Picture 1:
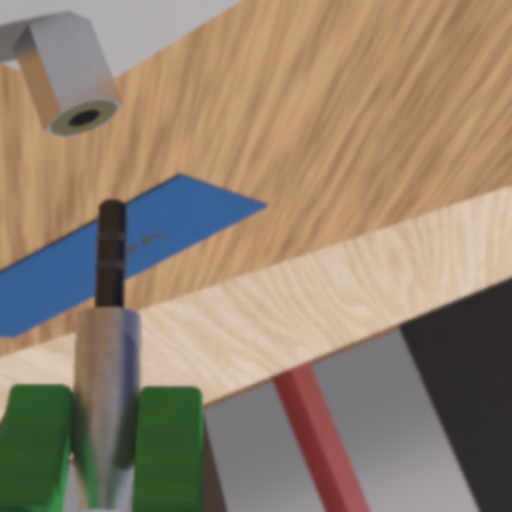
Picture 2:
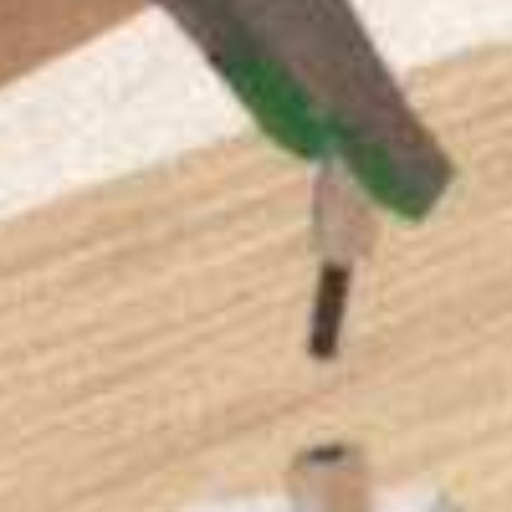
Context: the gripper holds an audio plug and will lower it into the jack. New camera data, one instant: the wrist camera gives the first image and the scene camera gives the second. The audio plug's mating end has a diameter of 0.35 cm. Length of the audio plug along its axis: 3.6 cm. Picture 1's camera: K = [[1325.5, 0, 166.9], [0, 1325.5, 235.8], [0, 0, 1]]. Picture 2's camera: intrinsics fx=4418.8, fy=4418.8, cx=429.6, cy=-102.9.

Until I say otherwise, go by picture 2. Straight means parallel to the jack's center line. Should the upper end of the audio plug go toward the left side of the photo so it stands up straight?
Yes
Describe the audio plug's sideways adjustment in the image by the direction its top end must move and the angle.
Left, 14°
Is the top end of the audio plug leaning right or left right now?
Right
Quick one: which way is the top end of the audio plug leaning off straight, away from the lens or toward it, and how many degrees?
Toward the lens, 16°
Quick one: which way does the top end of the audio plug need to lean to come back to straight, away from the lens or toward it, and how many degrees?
Away from the lens, 16°
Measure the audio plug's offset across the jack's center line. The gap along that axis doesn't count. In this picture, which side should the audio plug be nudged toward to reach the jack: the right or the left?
It should be nudged toward the left.
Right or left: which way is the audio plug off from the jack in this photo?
It's off to the right.
